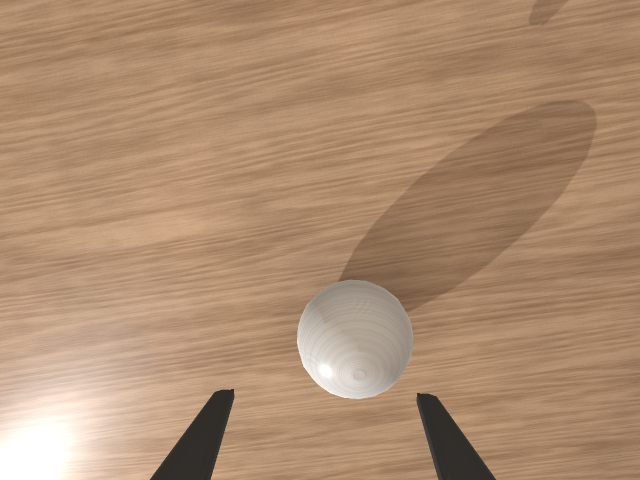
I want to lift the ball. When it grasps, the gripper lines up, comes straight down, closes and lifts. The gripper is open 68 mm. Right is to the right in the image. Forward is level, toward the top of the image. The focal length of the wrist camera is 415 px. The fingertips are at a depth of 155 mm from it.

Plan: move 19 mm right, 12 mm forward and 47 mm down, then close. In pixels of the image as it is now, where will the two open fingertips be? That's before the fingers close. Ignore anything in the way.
[293, 301] and [438, 304]

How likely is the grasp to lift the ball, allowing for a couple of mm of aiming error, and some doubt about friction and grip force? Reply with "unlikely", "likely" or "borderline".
borderline
